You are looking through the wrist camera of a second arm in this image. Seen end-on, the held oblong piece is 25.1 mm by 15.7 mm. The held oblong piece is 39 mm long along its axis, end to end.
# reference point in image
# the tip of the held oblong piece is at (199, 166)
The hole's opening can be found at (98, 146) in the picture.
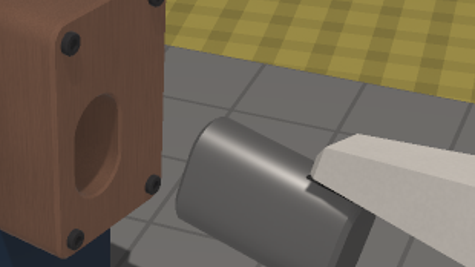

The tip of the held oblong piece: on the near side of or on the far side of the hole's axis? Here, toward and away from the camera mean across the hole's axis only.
near side
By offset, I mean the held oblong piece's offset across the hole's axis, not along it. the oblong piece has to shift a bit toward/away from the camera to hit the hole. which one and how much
away, 12.1 mm
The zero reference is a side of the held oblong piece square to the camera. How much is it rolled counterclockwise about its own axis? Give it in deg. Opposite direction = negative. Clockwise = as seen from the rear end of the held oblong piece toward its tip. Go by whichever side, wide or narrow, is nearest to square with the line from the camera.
24
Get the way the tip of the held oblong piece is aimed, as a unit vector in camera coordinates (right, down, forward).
[-0.78, -0.48, 0.40]
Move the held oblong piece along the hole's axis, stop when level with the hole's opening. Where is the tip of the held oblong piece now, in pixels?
(79, 118)
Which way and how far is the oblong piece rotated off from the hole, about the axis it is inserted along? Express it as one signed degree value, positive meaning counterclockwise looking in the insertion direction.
-15°
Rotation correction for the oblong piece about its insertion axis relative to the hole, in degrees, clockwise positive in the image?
-15
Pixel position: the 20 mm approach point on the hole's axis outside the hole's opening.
(165, 174)
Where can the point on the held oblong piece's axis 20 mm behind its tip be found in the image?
(275, 206)
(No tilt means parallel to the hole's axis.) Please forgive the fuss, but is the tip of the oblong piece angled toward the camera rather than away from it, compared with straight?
Yes
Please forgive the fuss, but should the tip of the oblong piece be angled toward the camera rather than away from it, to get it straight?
No
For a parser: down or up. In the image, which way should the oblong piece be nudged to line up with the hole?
down
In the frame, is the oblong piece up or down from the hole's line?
It's up from the line in the frame.
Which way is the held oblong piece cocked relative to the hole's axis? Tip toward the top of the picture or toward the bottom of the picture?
up
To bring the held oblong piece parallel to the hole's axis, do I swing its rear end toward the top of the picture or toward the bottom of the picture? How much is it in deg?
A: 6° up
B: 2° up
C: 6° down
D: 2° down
A
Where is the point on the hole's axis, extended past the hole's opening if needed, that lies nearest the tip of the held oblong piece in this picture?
(215, 194)
